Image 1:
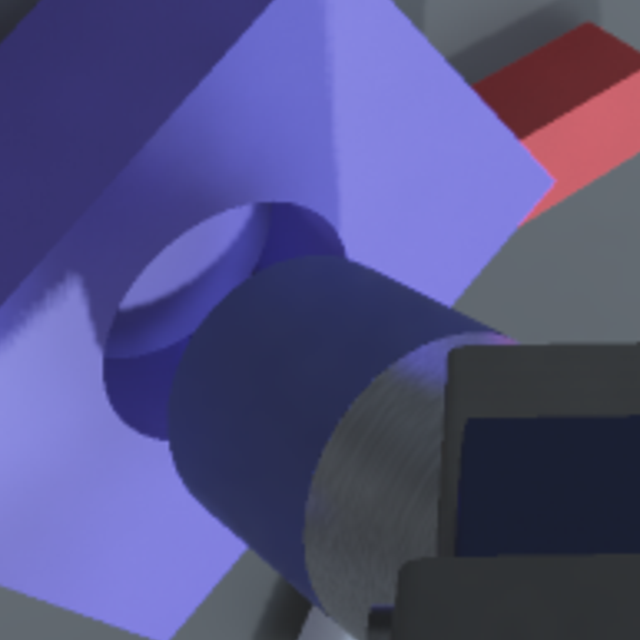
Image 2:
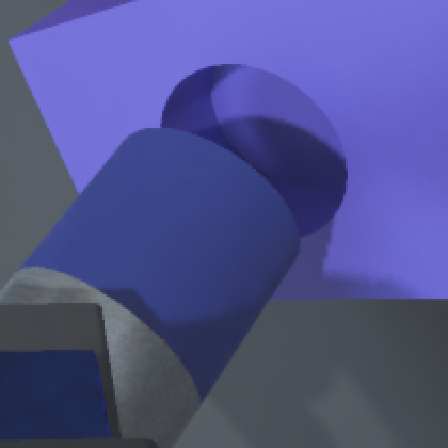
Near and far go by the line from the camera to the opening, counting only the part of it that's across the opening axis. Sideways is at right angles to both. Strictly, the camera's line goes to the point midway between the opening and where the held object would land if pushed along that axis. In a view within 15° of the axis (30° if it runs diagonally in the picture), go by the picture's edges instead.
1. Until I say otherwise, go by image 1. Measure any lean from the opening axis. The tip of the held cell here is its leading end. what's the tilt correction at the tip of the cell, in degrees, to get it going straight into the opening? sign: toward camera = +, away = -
+15°

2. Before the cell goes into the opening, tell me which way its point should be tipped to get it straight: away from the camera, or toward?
Toward
